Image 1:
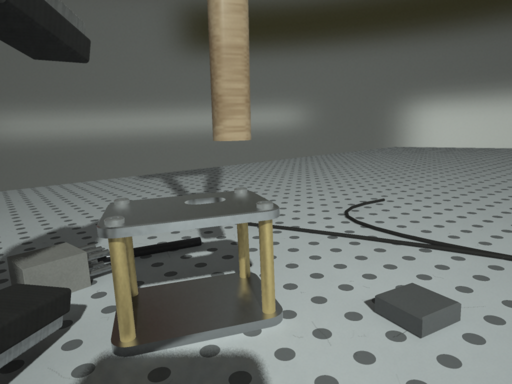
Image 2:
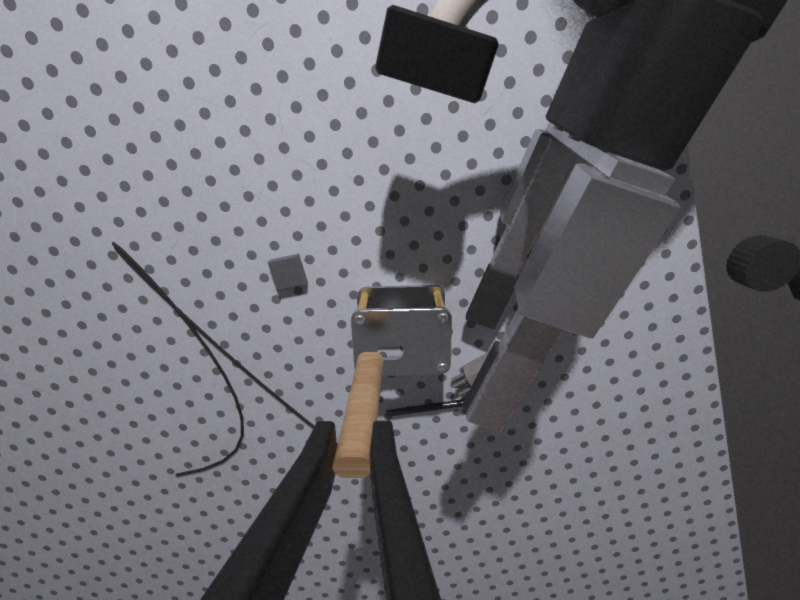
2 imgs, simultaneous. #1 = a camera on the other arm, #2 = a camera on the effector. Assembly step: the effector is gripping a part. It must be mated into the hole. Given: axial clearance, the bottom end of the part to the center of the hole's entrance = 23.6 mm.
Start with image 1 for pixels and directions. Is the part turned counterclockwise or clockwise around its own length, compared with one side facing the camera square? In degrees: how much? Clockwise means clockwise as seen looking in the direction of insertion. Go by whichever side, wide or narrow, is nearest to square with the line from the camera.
13° counterclockwise

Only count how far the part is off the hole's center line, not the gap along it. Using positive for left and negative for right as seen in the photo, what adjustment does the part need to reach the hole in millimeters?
+12 mm

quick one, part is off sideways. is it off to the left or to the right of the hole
to the right

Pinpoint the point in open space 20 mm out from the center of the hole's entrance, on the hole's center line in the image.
(201, 150)

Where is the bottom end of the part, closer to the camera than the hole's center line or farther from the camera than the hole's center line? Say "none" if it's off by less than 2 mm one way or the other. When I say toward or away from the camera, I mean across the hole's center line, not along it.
closer

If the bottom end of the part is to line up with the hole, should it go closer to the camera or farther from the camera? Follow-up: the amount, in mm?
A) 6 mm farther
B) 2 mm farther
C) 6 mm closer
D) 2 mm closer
A

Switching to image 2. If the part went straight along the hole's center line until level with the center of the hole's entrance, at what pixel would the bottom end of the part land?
(372, 340)

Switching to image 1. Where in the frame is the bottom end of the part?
(232, 140)

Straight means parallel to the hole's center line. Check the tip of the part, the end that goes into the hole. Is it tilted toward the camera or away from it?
Away from it

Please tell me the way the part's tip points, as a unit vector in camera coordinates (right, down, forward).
[0.02, 0.98, 0.20]

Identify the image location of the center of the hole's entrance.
(205, 200)

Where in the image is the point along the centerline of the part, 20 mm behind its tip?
(230, 84)

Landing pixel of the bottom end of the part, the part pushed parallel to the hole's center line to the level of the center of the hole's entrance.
(235, 201)

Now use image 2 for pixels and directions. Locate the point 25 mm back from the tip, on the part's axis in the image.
(366, 383)

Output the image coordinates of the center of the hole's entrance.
(390, 351)

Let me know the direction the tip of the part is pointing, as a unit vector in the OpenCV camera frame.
[0.01, -0.34, 0.94]

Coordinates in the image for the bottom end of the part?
(370, 359)

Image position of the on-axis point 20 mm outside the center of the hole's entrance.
(389, 368)

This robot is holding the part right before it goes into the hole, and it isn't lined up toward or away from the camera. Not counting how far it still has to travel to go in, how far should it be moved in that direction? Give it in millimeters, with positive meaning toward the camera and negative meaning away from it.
-7 mm

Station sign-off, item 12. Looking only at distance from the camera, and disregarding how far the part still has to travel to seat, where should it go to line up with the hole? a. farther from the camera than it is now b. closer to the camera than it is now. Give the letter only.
a
